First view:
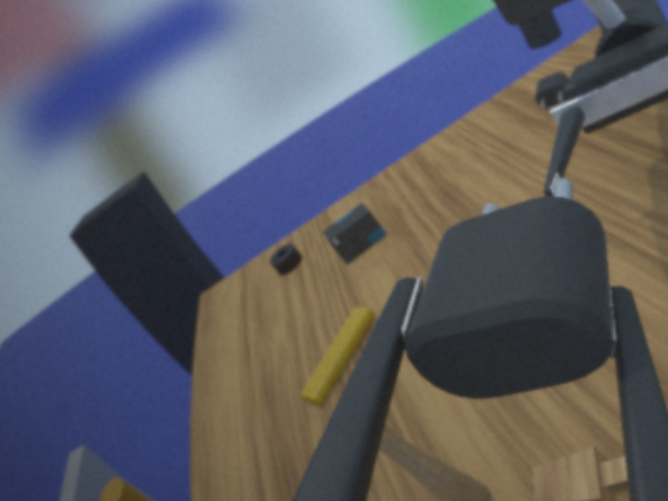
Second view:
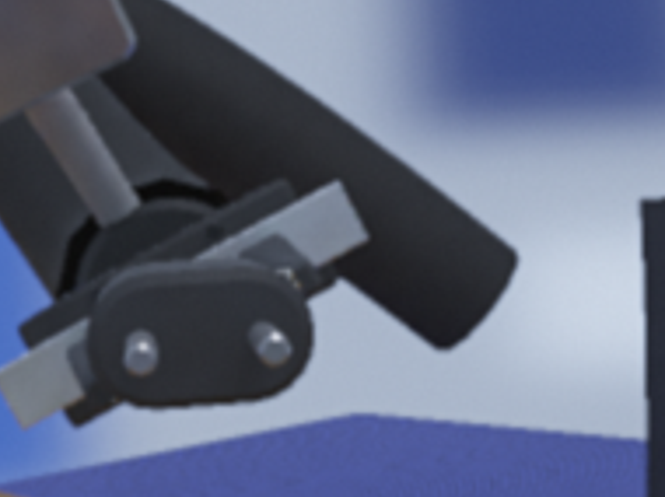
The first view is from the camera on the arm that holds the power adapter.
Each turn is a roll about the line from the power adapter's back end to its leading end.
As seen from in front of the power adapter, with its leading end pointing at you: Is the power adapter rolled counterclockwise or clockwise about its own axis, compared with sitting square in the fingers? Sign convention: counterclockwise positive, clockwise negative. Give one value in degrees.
-25
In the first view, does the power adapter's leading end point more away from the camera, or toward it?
away
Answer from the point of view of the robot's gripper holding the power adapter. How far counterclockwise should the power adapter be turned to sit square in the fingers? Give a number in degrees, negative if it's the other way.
-25
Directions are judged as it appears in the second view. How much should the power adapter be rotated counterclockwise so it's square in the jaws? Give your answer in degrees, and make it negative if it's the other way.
25
